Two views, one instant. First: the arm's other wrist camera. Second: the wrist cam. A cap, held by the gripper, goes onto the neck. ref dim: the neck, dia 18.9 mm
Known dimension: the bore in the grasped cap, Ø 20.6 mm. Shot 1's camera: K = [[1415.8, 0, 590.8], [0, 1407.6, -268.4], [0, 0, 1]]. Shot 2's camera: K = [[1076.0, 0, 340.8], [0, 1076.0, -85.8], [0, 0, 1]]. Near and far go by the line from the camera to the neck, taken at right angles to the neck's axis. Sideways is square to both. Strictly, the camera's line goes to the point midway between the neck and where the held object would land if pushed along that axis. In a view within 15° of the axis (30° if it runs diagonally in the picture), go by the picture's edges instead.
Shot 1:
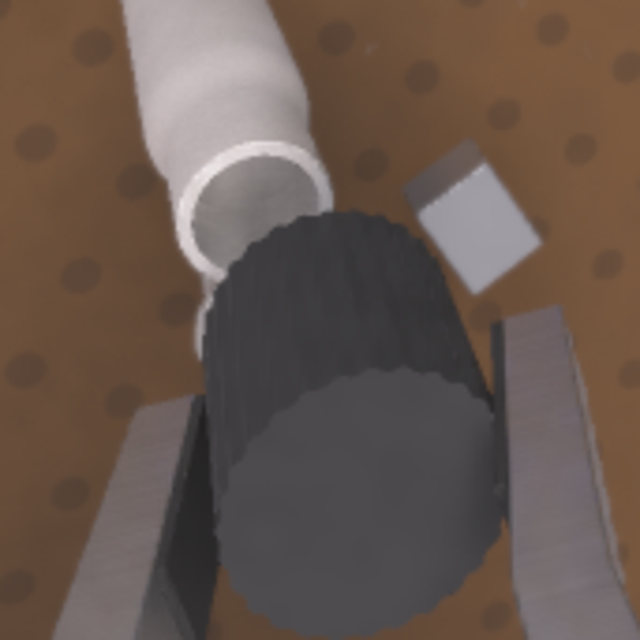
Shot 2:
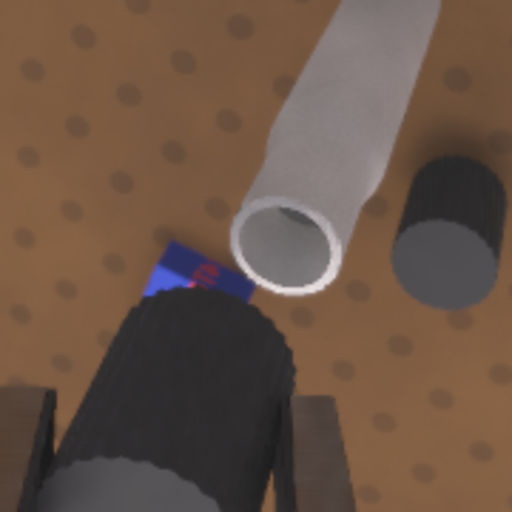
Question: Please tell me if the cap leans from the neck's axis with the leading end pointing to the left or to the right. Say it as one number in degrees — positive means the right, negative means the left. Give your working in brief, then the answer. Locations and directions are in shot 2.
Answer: Leading end at [206, 360]
20 mm back along its center line: [159, 480]
If it were straight, that would be at [150, 476]
The difference has a component of 9.9 px to the right
At about 8.2 px/mm, that's 9.9 / 8.2 = 1.2 mm
Its rear end leans asin(1.2 / 20) = 3° that way, so its leading end points to the left
Answer: -3
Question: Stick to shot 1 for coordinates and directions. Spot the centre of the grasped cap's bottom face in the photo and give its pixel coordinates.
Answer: [328, 323]
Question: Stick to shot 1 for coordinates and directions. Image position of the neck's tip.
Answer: [257, 214]
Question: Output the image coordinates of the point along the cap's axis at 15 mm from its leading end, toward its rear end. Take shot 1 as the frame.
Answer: [348, 409]
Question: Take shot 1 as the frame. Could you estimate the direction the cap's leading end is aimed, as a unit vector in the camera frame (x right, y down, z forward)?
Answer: [-0.30, -0.16, 0.94]
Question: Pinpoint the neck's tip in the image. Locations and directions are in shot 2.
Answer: [284, 247]
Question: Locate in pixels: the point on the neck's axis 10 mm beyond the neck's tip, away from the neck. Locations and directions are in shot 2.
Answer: [266, 287]
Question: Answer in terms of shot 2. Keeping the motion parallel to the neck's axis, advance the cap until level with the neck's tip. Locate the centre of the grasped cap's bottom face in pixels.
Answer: [263, 241]
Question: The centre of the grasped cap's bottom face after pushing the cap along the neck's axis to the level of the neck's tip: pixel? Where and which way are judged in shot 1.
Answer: [286, 203]
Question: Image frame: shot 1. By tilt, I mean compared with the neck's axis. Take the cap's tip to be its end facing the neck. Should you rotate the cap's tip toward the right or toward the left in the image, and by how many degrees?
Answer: Toward the left, 3°
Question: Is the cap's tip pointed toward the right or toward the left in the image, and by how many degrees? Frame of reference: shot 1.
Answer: Toward the right, 3°
